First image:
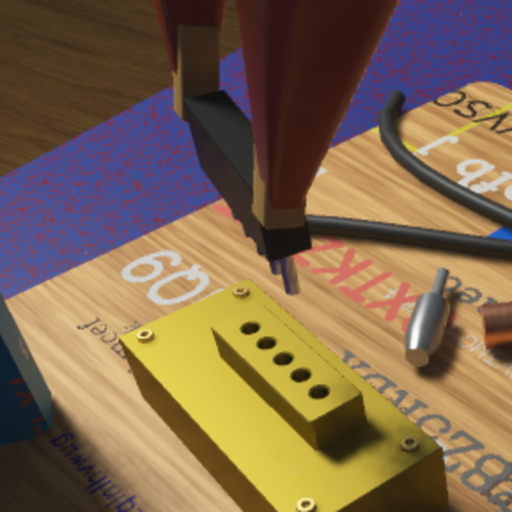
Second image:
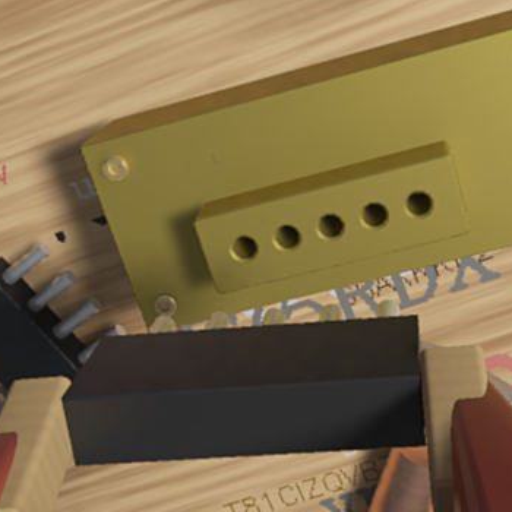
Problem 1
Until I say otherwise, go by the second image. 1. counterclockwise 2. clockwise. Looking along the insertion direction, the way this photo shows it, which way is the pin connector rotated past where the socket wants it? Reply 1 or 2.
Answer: 2
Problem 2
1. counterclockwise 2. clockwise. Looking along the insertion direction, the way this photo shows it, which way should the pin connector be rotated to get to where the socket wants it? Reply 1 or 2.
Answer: 1
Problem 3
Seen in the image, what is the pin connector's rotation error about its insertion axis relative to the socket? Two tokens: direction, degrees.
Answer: clockwise 10
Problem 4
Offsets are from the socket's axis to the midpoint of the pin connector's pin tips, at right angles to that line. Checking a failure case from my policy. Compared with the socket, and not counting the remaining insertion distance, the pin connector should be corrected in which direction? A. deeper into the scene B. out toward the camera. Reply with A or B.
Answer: B
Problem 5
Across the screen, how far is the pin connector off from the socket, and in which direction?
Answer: 5.0 mm to the left
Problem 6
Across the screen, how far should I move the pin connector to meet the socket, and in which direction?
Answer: 5.0 mm to the right
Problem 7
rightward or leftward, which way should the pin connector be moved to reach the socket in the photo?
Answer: rightward
